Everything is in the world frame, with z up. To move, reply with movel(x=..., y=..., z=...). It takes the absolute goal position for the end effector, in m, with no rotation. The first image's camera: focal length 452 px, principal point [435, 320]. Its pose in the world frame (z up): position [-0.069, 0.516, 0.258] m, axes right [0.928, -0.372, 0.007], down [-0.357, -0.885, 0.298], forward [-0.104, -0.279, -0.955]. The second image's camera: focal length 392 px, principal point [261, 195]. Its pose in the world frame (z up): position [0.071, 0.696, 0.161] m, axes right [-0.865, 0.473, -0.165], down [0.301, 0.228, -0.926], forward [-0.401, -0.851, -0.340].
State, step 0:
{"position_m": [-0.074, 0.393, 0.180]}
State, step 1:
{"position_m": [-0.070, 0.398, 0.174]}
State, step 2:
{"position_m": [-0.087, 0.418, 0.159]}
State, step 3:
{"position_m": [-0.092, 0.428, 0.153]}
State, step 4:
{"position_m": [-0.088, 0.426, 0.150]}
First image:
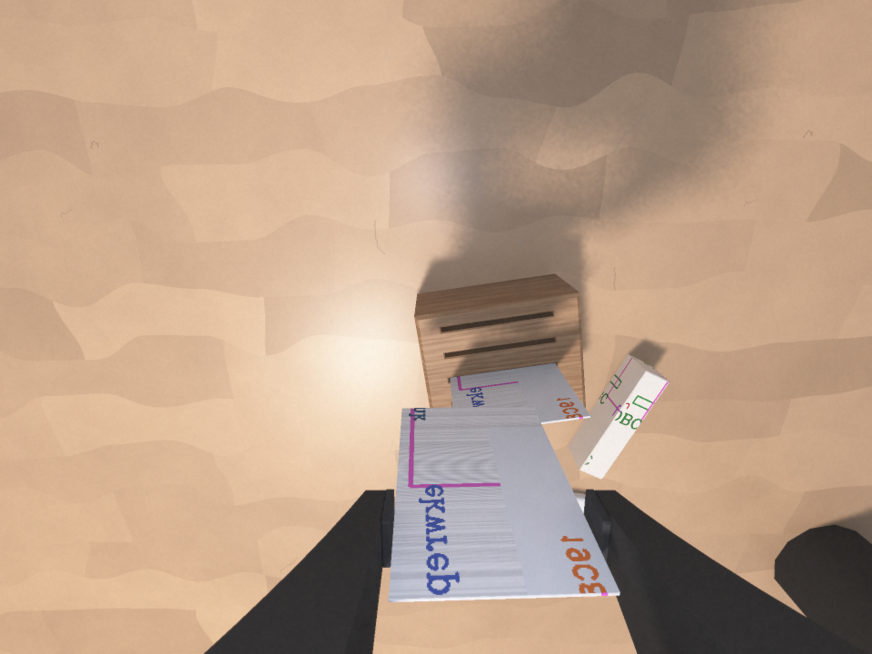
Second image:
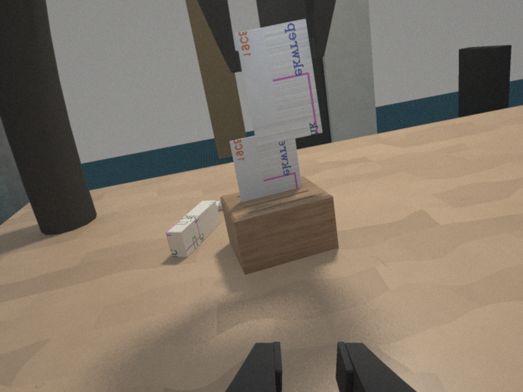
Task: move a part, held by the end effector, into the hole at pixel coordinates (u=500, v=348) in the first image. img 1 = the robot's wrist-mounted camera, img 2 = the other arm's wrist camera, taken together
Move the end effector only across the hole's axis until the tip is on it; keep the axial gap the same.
movel(x=-0.067, y=0.428, z=0.150)
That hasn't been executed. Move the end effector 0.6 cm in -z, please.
movel(x=-0.088, y=0.426, z=0.144)
